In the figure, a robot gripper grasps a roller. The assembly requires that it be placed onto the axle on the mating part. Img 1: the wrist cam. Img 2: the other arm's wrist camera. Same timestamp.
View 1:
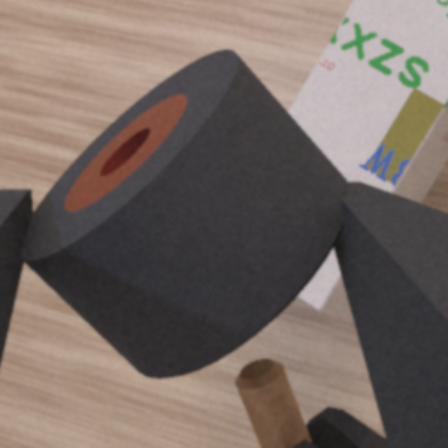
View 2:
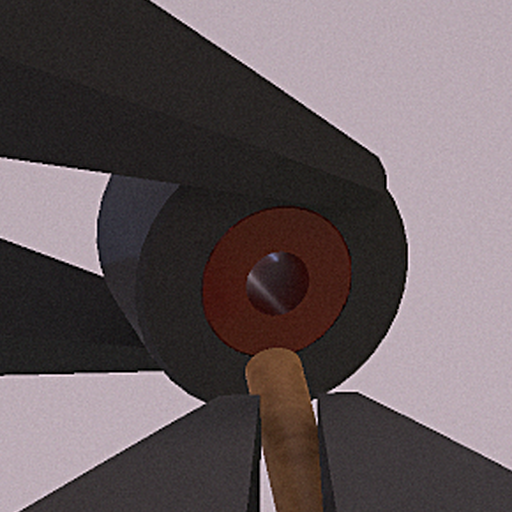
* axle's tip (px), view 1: (256, 368)
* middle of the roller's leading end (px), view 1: (241, 274)
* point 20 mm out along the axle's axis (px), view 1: (201, 224)
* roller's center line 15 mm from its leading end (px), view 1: (157, 186)
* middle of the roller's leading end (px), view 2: (278, 284)
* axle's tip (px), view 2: (272, 363)
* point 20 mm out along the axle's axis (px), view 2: (244, 248)
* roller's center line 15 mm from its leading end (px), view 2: (238, 243)
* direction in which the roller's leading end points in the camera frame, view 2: [0.33, 0.46, -0.83]
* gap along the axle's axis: 12 mm
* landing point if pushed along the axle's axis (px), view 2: (296, 352)
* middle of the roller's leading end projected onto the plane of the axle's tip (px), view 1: (272, 355)
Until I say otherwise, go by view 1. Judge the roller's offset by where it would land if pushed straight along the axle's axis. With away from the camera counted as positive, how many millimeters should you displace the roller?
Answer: -2 mm
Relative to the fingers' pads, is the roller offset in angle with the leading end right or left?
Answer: right
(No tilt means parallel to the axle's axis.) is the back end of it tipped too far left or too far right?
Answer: left
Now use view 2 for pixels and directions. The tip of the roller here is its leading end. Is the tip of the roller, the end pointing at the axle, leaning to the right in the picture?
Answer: Yes
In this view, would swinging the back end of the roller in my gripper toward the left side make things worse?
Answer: Yes
